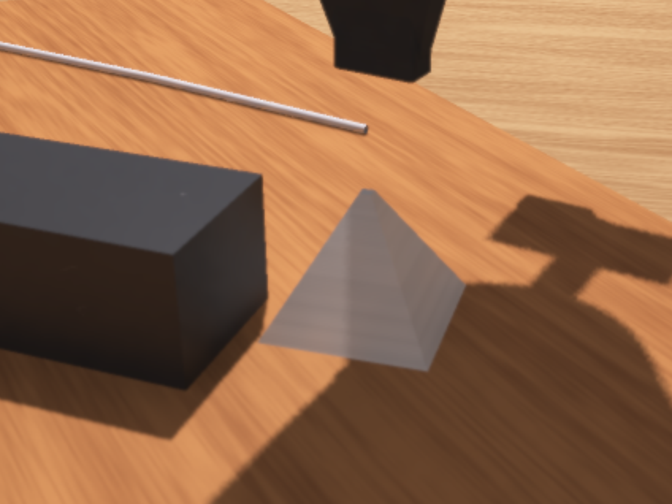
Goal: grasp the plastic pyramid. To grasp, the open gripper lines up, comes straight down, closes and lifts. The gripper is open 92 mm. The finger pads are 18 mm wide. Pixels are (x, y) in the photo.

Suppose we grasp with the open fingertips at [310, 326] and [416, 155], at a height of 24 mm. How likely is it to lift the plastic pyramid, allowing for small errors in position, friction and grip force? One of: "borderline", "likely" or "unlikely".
borderline
